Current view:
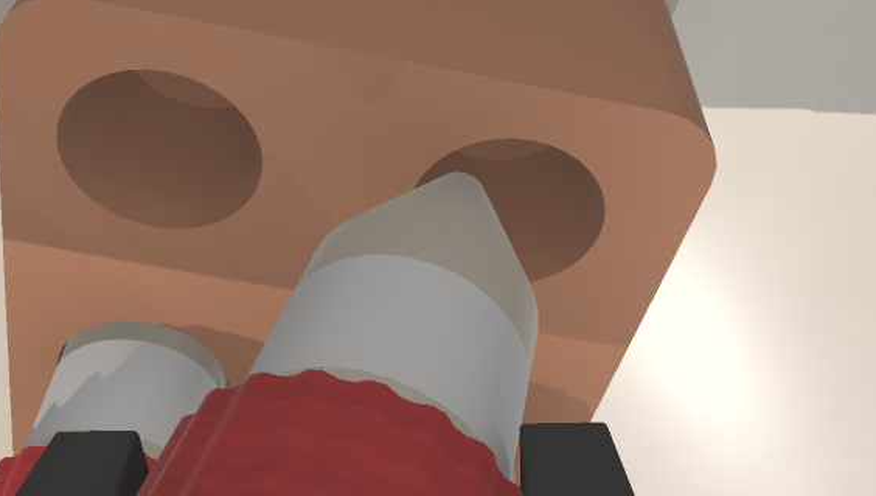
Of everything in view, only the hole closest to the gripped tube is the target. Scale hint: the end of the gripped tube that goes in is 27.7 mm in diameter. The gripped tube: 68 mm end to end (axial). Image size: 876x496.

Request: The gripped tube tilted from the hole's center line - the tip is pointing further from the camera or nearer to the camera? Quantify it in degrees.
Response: 9 degrees further

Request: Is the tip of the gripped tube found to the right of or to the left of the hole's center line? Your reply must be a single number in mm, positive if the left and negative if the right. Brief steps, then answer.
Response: Tip at (460, 193), hole at (506, 215)
Gap along the axis ≈ 4.3 mm
Pushed straight in, it lands at (460, 173)
Its miss has a component of 44.5 px to the left
Scale that way ≈ 6.98 px/mm
Offset = 44.5 / 6.98 = 6.4 mm
=> 6.4

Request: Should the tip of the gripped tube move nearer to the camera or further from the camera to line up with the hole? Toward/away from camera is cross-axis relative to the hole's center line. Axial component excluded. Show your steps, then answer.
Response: Tip at (460, 193), hole at (506, 215)
Gap along the axis ≈ 4.3 mm
Pushed straight in, it lands at (460, 173)
Its miss has a component of 44.1 px nearer to the camera
Scale that way ≈ 5.26 px/mm
Offset = 44.1 / 5.26 = 8.4 mm
=> Further

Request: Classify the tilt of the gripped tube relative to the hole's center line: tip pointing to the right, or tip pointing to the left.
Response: Right

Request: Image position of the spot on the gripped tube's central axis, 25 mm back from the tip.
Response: (419, 308)

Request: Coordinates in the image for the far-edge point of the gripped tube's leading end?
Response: (460, 214)

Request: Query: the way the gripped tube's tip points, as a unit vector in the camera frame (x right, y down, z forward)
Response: [0.22, -0.46, 0.86]

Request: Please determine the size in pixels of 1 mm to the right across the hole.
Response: 6.9

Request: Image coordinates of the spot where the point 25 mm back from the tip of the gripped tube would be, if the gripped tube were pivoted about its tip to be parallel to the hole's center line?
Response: (461, 334)
